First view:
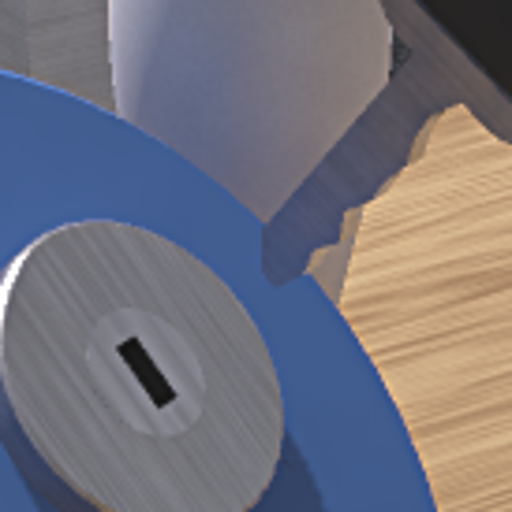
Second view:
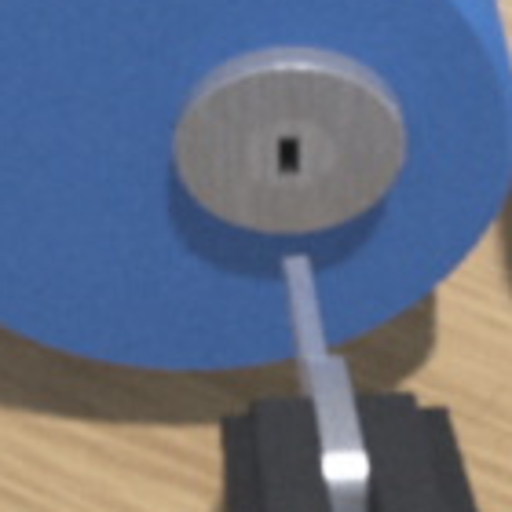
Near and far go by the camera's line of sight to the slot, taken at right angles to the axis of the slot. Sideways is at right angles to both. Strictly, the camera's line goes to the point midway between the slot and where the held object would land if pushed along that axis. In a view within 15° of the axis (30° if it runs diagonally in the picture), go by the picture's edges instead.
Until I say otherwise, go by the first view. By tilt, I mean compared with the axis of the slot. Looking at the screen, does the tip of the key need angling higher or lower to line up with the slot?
Higher
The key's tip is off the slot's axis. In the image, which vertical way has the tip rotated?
Down
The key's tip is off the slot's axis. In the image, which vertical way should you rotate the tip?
Up
